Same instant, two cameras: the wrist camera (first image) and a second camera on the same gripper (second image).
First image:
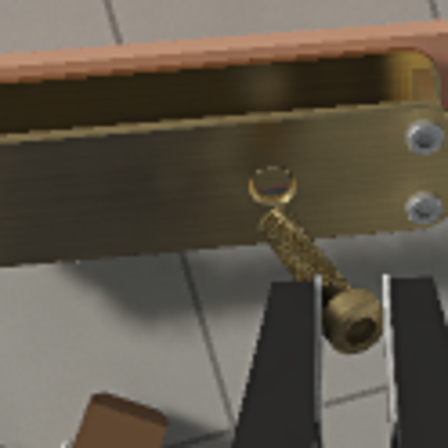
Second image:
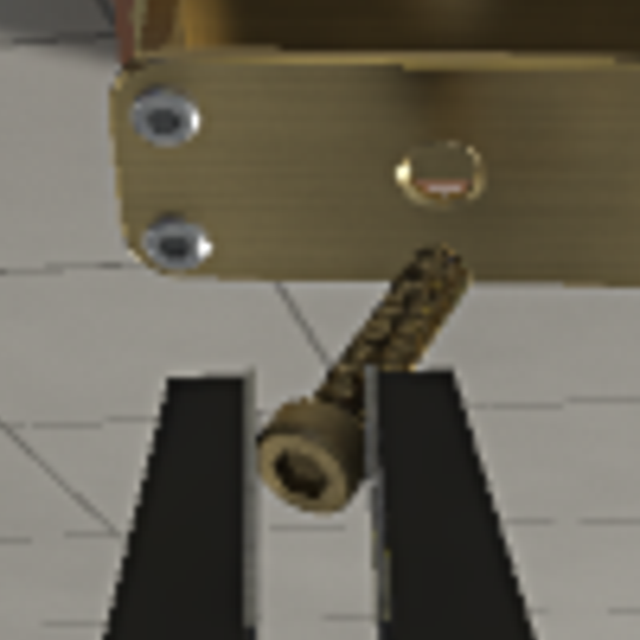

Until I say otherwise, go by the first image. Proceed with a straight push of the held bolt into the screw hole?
Not yet. Swing the held bolt's back end 21° left, pivoting on its tip. Move the held bolt 1.8 mm to the far side. Then slide it straight in.
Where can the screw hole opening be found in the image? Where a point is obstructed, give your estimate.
(272, 186)
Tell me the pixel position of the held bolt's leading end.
(275, 222)
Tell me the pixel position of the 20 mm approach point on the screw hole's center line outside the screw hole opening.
(280, 261)
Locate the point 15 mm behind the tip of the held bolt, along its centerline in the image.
(317, 275)
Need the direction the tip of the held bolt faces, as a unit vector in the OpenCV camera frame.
[-0.48, -0.56, 0.67]
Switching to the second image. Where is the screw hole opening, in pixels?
(442, 175)
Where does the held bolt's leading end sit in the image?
(441, 271)
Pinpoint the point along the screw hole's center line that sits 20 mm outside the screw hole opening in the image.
(436, 308)
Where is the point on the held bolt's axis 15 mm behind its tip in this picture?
(372, 370)
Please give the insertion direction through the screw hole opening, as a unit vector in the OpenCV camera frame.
[0.05, -0.64, 0.76]
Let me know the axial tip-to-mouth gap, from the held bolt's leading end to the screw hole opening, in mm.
12.4
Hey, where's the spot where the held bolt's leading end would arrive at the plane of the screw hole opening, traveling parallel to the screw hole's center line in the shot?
(444, 191)
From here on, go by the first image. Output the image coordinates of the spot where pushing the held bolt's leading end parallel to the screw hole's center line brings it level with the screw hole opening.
(270, 177)
